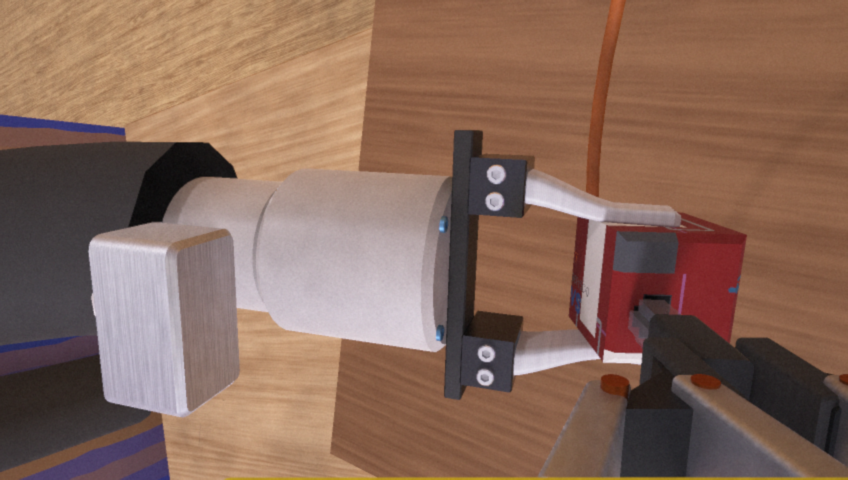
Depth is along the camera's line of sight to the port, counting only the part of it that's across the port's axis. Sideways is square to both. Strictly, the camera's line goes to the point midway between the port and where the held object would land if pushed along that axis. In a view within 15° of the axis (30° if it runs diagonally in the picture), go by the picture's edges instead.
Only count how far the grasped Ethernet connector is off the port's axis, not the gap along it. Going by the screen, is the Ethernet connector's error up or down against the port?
The error is down on the screen.
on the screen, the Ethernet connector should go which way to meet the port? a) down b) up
b
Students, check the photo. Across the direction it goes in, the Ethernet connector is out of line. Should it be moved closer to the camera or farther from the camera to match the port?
Farther
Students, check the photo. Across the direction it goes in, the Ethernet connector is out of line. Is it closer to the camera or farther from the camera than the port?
Closer
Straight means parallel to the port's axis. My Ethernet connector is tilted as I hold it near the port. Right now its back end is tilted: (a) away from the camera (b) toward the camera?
b
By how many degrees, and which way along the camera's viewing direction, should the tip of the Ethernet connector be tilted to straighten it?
3° toward the camera
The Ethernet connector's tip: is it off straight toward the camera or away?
Away, by 3°.
